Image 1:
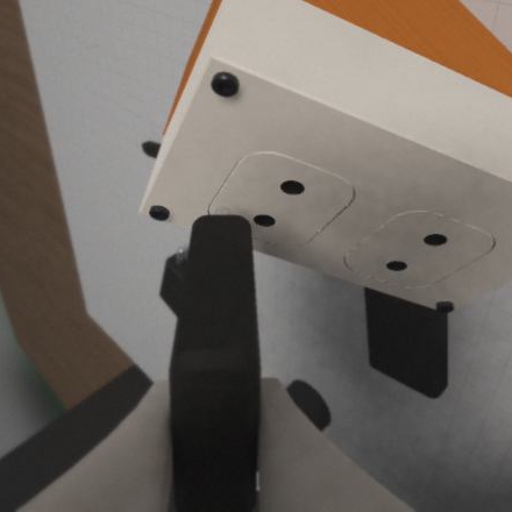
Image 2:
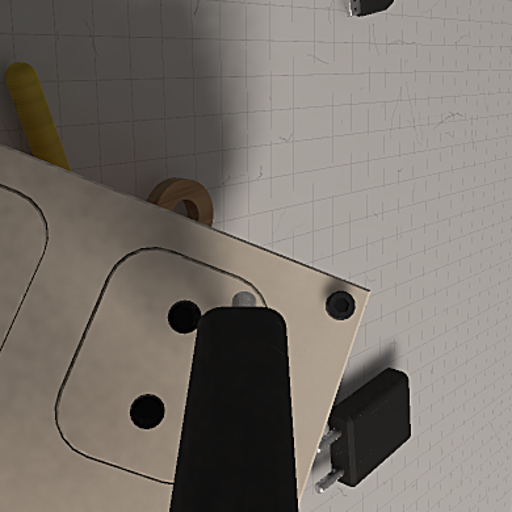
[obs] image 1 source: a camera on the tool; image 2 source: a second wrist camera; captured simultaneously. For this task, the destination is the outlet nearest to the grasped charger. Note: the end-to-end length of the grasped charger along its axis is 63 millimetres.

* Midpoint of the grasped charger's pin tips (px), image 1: (223, 244)
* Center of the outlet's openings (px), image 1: (277, 205)
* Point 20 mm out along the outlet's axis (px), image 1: (269, 269)
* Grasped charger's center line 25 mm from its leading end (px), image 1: (220, 300)
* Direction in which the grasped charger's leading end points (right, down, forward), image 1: [-0.06, -0.36, 0.93]
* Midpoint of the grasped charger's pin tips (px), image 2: (244, 347)
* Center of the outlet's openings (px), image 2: (166, 363)
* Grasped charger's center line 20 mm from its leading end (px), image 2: (241, 414)
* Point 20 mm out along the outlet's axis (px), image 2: (171, 366)
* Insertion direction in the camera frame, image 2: [-0.23, 0.16, 0.96]
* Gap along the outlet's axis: 13.0 mm
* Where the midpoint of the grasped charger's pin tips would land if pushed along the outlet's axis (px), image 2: (234, 347)
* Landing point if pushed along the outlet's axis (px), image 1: (231, 204)

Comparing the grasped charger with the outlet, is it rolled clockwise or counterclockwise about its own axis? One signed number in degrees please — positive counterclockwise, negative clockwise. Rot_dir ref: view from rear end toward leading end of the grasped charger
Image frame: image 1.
23

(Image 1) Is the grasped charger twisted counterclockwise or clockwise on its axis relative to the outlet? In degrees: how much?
23° counterclockwise

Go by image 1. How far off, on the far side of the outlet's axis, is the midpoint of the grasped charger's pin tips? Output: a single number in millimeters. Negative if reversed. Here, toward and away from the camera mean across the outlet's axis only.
3.7

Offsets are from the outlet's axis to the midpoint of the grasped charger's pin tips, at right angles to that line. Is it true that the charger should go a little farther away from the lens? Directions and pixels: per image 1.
No

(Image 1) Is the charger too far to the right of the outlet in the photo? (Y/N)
N

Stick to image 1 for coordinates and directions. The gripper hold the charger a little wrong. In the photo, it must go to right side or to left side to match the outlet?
Right side

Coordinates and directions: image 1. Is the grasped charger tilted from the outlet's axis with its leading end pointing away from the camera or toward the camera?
Away

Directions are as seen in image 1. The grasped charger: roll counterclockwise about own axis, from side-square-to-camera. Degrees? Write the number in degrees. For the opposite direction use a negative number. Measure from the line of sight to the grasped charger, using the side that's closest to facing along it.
2

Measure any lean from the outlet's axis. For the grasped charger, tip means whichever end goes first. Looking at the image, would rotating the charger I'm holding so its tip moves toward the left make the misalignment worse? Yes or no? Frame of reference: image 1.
Yes

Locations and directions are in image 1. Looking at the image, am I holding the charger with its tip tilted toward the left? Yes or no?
Yes

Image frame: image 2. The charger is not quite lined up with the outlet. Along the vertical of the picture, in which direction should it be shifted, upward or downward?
Downward
